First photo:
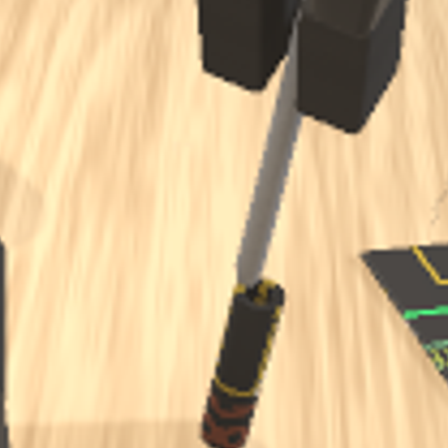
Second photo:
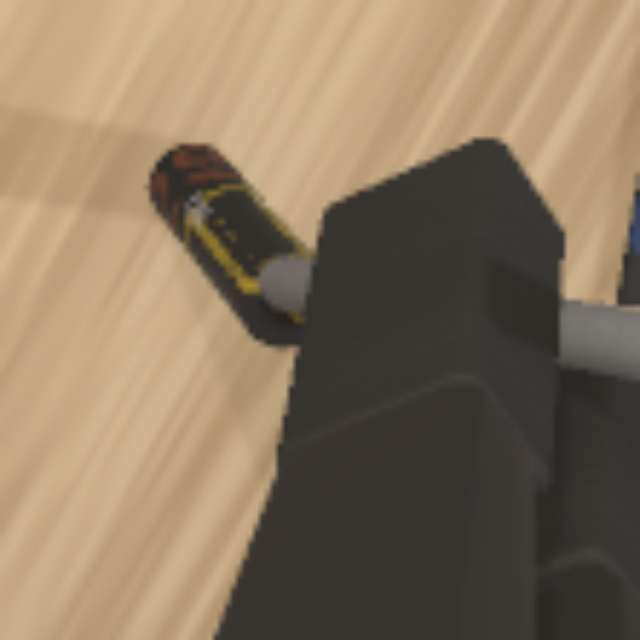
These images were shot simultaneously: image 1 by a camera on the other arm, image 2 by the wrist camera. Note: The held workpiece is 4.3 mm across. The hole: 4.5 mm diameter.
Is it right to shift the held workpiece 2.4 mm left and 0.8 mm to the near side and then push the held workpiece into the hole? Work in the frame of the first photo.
No. That move goes the wrong way. Tilt the held workpiece's back end 17° to the near side, pivoting on its leading end. Shift the held workpiece 2.4 mm right and 0.8 mm to the near side. Then slide it straight in.
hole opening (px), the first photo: x=259, y=292
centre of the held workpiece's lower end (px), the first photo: x=245, y=282
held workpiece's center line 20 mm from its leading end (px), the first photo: x=276, y=158
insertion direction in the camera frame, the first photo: [-0.08, 0.78, 0.62]
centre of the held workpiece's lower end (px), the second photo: x=272, y=280
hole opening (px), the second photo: x=287, y=301
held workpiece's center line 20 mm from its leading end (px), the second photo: x=397, y=302
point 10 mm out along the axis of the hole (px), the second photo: x=324, y=346
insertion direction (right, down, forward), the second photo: [-0.40, -0.36, 0.84]
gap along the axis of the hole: 0.5 mm
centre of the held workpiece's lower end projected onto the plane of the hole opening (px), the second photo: x=270, y=278
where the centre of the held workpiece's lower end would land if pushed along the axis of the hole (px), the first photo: x=244, y=285
